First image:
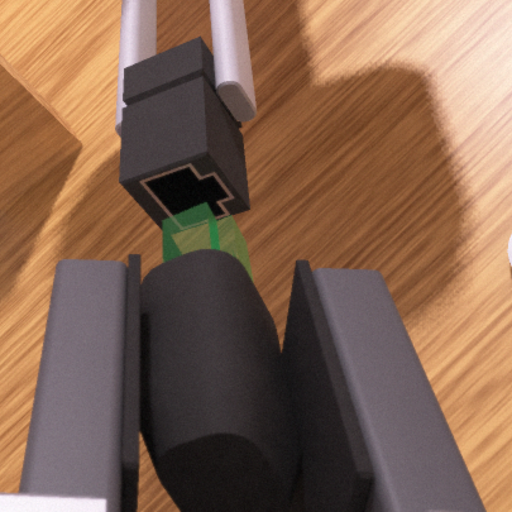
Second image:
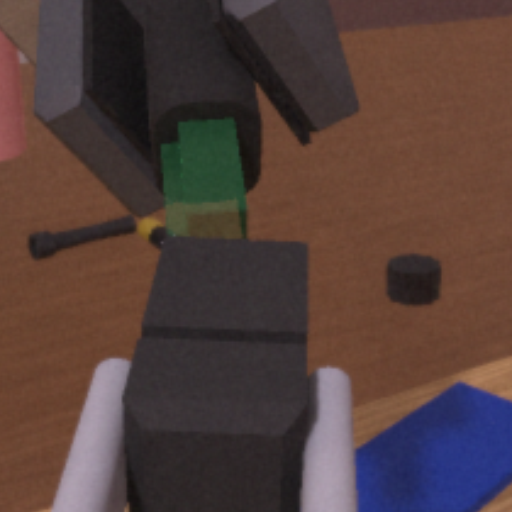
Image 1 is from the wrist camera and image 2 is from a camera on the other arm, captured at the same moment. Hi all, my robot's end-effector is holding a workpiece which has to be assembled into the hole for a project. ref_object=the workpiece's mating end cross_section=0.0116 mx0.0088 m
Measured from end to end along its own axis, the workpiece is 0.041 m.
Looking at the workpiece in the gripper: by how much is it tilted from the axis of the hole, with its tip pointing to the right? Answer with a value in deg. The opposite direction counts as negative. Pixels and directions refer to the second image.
11.6
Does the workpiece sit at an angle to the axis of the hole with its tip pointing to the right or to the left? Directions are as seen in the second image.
Right
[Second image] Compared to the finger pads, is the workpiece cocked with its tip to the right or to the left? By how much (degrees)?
1.1 degrees left
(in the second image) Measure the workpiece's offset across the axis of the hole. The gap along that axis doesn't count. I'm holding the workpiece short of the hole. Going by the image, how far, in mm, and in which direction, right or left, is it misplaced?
2.7 mm, left
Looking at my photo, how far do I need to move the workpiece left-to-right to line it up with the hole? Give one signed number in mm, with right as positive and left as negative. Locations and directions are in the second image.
+2.7 mm
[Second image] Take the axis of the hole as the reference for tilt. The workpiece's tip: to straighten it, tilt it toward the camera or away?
Toward, by 17.5°.
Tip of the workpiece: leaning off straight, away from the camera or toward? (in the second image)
Away
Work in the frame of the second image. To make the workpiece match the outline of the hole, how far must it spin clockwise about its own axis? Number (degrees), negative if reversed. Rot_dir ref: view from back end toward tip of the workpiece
-1.8
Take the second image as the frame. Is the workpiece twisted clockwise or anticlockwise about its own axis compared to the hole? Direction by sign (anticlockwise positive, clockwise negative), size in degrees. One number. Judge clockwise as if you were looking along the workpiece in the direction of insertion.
-1.8
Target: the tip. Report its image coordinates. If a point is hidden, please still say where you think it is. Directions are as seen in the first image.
(202, 242)
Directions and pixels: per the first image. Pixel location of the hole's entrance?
(185, 198)
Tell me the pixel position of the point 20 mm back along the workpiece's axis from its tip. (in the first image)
(210, 338)
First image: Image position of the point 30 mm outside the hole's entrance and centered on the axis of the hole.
(191, 388)
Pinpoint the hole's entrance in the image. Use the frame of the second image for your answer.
(236, 299)
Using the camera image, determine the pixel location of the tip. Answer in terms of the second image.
(218, 247)
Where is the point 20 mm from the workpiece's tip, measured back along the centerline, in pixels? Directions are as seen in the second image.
(204, 126)
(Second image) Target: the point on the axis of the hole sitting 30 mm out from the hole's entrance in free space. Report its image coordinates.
(252, 172)
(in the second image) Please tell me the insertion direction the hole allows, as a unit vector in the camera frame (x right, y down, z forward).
[0.00, 0.48, -0.88]
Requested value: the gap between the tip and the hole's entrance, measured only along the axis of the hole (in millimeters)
9.4
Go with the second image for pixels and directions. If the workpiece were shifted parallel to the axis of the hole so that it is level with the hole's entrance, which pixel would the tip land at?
(210, 293)
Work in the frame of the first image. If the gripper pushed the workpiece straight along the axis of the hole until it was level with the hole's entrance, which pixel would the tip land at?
(199, 190)
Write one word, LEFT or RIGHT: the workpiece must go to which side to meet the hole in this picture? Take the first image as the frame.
LEFT
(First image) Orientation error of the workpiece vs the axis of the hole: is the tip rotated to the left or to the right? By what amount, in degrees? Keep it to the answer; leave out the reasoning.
1.0 degrees left
